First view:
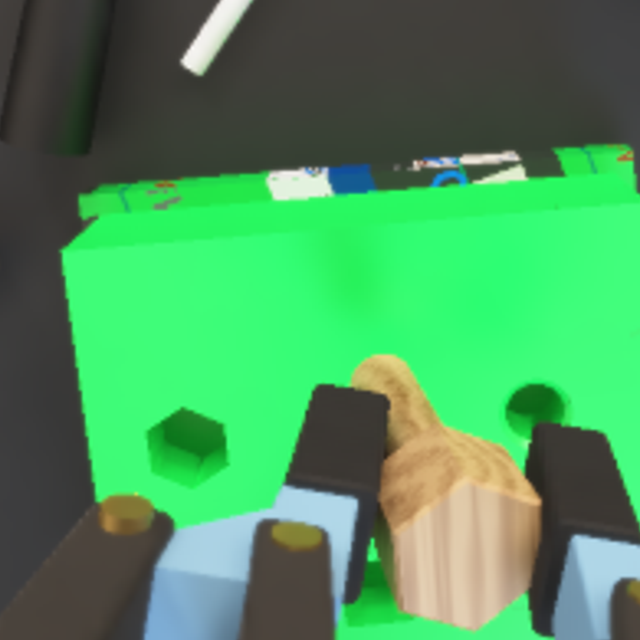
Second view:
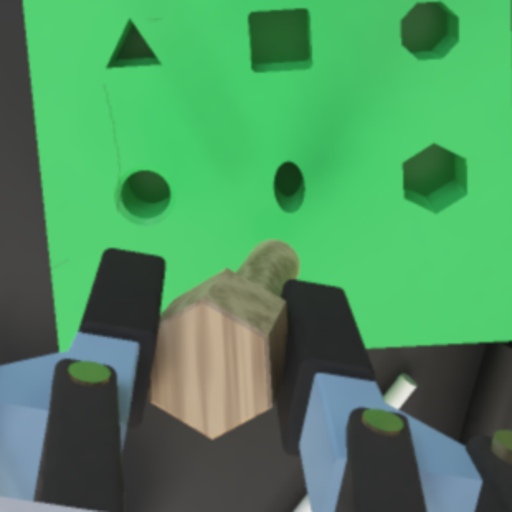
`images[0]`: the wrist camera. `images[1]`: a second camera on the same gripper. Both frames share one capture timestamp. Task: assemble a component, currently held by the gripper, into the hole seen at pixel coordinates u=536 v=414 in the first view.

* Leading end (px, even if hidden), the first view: x=380, y=381
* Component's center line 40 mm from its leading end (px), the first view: x=452, y=520
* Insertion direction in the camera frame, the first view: [-0.08, -0.19, 0.98]
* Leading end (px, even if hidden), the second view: x=275, y=263
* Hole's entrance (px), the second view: x=145, y=196
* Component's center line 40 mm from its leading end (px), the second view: x=221, y=347
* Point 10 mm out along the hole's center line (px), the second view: x=138, y=211
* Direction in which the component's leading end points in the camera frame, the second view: [0.23, -0.10, 0.97]
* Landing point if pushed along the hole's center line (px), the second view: x=274, y=246
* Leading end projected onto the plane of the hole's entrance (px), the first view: x=380, y=360
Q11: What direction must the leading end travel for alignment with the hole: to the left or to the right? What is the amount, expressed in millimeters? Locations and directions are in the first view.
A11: Right, 22.5 mm
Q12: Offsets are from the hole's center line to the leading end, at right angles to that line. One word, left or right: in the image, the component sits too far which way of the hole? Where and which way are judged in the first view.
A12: left
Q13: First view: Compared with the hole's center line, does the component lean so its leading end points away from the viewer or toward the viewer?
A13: Toward
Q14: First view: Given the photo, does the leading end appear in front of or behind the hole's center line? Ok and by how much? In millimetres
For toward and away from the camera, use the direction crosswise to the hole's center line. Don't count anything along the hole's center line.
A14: In front, 13.9 mm
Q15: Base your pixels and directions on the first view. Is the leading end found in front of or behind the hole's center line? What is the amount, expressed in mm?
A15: In front, 13.9 mm
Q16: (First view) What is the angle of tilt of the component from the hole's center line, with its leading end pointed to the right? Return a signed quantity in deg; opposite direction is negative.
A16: -11
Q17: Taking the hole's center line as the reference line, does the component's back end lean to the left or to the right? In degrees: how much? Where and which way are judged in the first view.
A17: Right, 11 degrees
